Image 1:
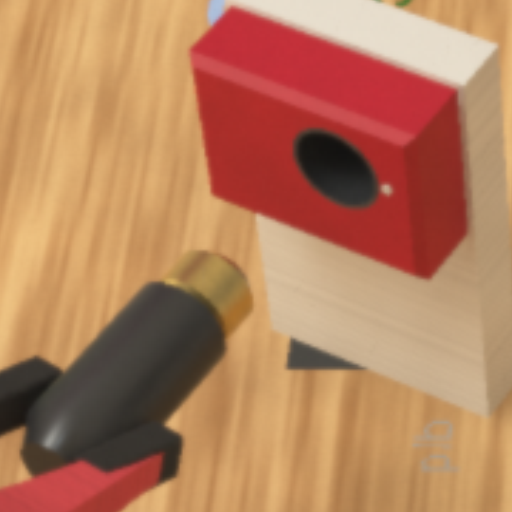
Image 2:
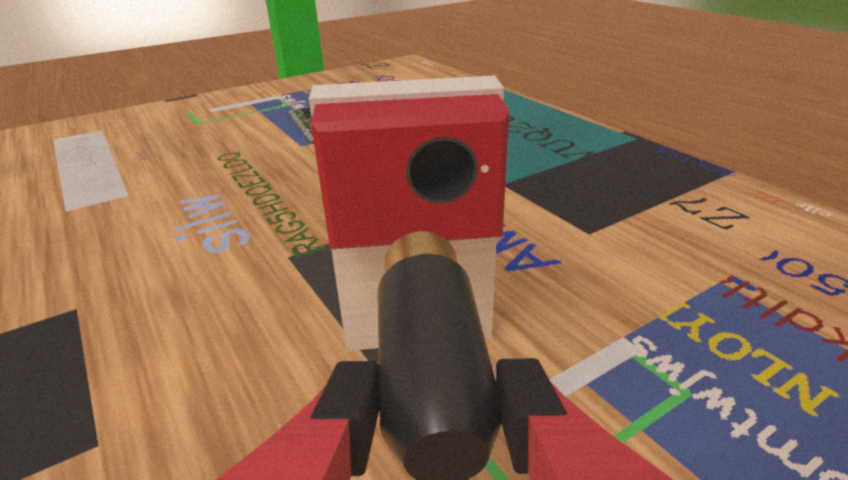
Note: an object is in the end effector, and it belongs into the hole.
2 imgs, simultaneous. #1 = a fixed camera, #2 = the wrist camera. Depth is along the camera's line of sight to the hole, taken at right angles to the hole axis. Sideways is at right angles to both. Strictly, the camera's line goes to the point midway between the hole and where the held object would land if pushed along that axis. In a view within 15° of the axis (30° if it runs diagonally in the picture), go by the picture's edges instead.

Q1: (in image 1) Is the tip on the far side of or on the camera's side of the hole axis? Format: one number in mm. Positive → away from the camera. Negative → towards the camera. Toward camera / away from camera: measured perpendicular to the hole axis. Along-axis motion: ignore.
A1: 12.1

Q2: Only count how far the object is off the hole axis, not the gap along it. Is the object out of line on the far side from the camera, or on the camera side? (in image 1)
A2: On the far side from the camera, 12.1 mm.

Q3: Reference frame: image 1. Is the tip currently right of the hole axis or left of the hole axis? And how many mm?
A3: Left, 2.4 mm

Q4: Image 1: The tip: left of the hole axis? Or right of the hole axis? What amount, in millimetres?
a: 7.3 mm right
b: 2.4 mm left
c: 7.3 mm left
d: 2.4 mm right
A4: b
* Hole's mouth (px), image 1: x=335, y=168
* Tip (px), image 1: x=224, y=276
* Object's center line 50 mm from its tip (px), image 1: x=67, y=450
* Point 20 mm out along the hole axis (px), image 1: x=278, y=234
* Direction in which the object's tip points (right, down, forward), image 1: [0.50, -0.65, 0.58]
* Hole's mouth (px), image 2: x=442, y=171
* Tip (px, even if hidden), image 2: x=419, y=256
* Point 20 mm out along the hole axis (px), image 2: x=451, y=206
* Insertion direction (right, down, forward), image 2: [-0.10, -0.54, 0.83]
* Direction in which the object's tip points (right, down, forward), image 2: [-0.09, -0.54, 0.83]
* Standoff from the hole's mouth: 27.2 mm
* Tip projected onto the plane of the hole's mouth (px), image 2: x=412, y=202
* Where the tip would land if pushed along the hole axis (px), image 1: x=302, y=187

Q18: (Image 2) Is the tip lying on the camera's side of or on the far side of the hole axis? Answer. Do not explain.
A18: Far side

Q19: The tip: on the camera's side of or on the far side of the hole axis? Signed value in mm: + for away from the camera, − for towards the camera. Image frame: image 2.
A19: 7.5

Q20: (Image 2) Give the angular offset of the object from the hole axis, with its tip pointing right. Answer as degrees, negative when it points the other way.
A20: 0.4
